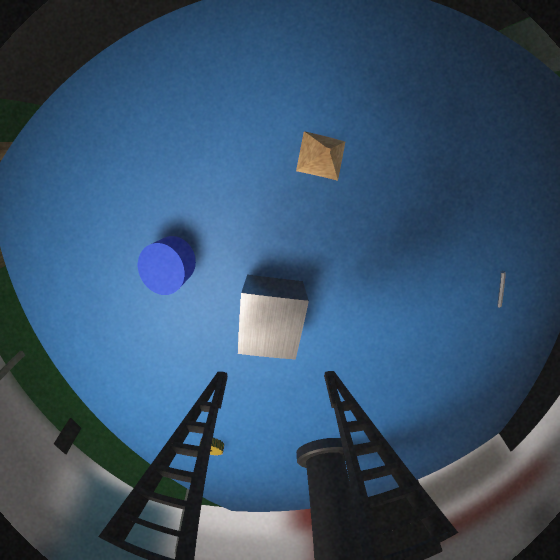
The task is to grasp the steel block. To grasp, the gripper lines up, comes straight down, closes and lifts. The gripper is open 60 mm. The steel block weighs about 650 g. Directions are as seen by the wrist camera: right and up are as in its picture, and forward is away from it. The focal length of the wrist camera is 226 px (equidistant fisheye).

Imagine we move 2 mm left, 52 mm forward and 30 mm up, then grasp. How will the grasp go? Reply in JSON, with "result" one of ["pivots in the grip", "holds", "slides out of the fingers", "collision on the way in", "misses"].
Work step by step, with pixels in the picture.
Open fingertips: (237, 315) and (310, 314)
Their height above the table: 10 mm
Way in: clear.
The fingers overlap it by 25 mm from their tips.
Width at the pads: 45 mm
Once gripped, the pads press on it about 5° from head-on.
Weight: about 650 g
Center of mass: (271, 317), 3 mm horizontally from the middle of where it's gripped
The pads can hold that.
Answer: {"result": "holds"}
